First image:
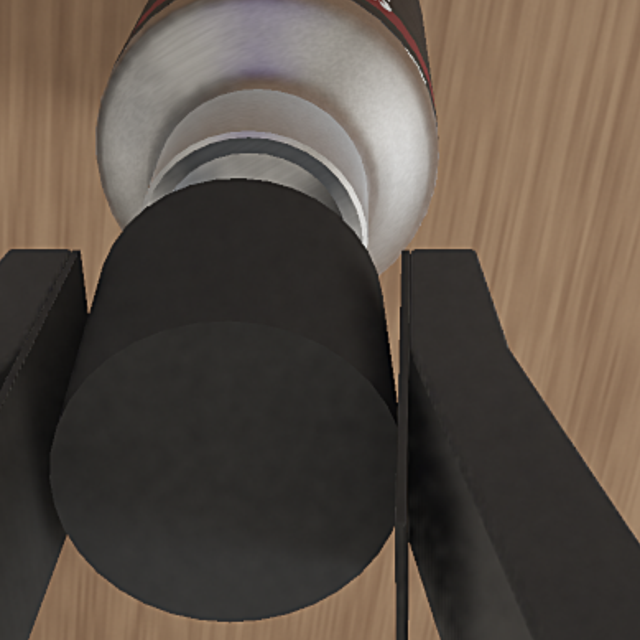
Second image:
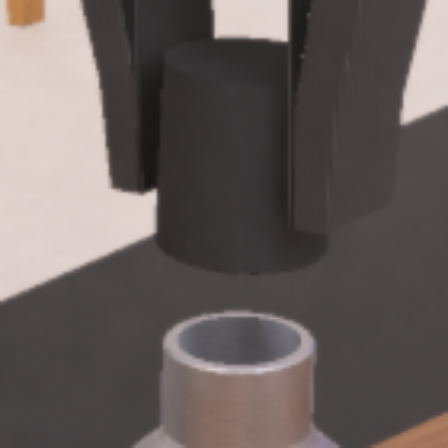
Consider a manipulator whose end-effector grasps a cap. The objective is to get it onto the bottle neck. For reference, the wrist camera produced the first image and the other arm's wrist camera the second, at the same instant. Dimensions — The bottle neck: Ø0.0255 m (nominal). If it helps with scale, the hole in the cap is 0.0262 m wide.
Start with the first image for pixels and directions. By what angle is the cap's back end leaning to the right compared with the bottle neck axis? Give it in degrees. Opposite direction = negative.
3

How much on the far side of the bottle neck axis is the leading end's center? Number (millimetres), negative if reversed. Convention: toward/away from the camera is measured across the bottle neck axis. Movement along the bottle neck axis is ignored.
0.0

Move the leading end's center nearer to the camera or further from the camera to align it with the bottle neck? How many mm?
0.0 mm
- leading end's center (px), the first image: (240, 312)
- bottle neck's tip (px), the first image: (252, 242)
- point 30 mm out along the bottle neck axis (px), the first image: (230, 373)
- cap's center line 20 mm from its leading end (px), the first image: (234, 411)
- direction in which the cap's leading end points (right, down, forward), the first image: [-0.06, -0.48, 0.88]
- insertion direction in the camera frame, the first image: [-0.01, -0.49, 0.87]
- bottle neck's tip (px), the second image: (239, 339)
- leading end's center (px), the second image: (241, 242)
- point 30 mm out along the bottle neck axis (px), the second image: (242, 169)
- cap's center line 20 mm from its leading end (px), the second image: (249, 127)
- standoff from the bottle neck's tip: 17.4 mm
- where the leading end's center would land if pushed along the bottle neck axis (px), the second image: (239, 339)
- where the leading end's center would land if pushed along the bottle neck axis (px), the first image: (252, 242)

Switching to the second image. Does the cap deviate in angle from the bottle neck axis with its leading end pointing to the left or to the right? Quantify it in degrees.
3° left
